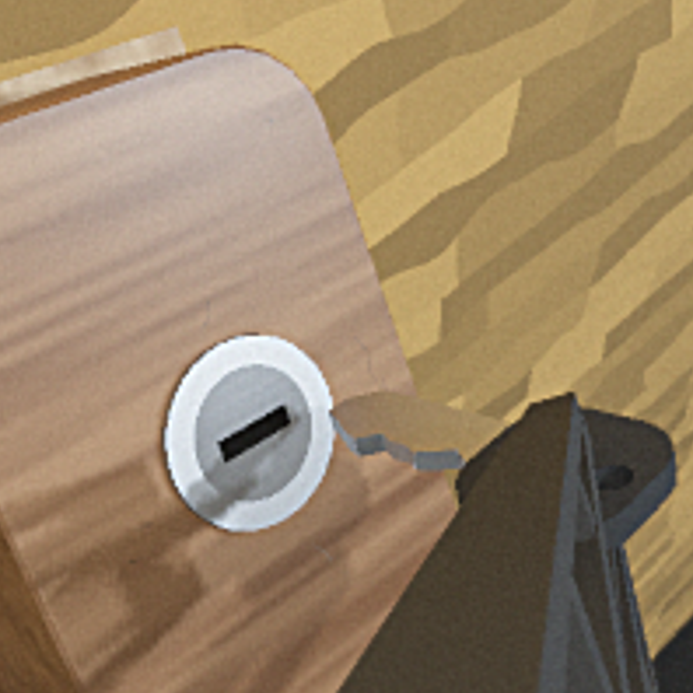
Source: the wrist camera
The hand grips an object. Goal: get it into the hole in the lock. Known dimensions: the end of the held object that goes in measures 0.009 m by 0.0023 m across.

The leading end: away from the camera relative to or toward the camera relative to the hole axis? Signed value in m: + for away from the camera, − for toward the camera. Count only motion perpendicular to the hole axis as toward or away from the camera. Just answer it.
0.0059

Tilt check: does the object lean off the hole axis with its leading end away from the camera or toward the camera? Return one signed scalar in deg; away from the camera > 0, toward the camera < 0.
-8.8

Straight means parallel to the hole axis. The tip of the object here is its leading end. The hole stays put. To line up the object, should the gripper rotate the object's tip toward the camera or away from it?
Rotate the tip 8.8° away from the camera.

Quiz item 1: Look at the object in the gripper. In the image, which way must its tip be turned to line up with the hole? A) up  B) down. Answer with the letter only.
B

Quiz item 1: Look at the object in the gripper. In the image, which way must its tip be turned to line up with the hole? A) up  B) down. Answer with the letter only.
B
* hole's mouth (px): x=255, y=432
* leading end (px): x=339, y=413
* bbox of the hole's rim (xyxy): [216, 403, 291, 463]
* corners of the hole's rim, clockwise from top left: x=216, y=442, x=284, y=403, x=291, y=423, x=225, y=463
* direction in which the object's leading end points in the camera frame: [-0.79, -0.16, 0.60]
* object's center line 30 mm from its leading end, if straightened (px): x=536, y=438
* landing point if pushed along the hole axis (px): x=303, y=409
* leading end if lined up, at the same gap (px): x=290, y=438
